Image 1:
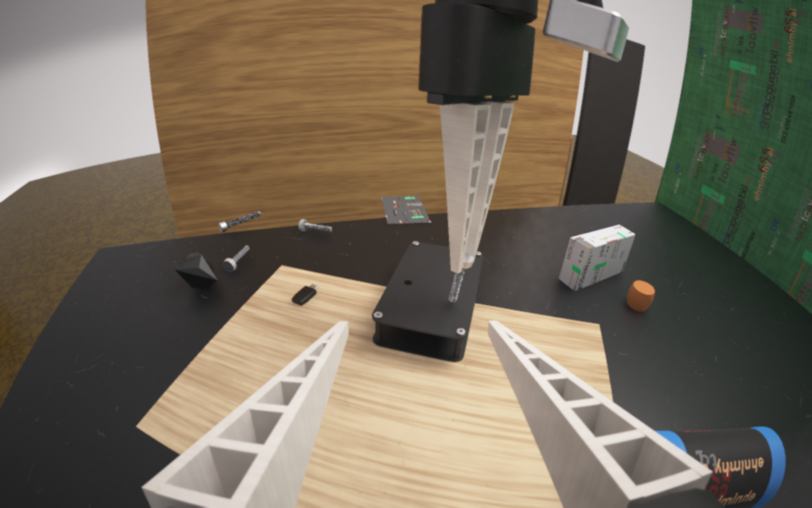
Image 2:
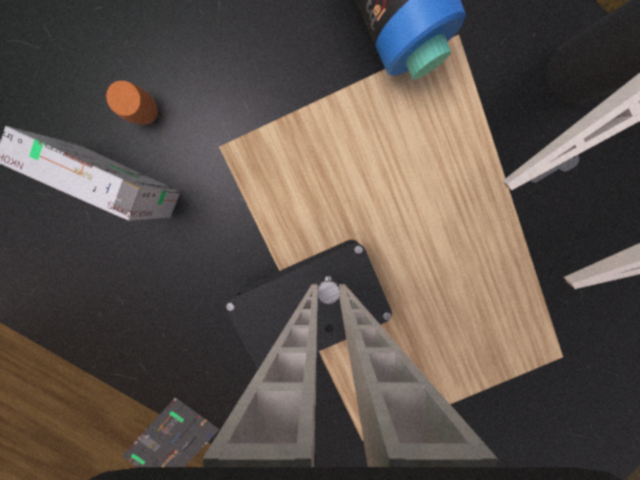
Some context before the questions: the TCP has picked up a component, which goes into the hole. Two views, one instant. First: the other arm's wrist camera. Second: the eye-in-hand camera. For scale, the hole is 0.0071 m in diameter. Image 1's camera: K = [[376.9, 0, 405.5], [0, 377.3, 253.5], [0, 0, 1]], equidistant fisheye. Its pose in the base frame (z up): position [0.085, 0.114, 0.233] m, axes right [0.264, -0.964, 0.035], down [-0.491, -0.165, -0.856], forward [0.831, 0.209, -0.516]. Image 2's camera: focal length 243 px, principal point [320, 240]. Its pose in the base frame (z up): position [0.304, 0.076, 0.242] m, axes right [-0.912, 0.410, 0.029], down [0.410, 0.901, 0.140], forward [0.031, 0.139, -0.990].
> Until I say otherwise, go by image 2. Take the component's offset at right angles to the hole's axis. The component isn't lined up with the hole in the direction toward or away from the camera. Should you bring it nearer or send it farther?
Farther

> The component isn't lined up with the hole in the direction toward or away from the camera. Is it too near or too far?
Too near

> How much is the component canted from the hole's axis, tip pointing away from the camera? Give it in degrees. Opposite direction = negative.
6

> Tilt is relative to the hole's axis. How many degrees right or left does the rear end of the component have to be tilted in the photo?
3° right.

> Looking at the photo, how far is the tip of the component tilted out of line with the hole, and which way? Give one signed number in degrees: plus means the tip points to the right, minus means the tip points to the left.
3°
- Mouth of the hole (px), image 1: [408, 282]
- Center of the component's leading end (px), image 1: [452, 300]
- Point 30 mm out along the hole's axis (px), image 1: [409, 251]
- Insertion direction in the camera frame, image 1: [-0.03, 0.86, 0.52]
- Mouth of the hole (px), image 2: [328, 328]
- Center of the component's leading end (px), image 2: [328, 279]
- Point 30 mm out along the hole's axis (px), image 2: [331, 349]
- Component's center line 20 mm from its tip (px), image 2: [328, 285]
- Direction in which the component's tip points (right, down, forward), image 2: [0.04, -0.05, 1.00]
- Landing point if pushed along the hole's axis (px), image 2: [328, 278]
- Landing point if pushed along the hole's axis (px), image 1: [451, 303]
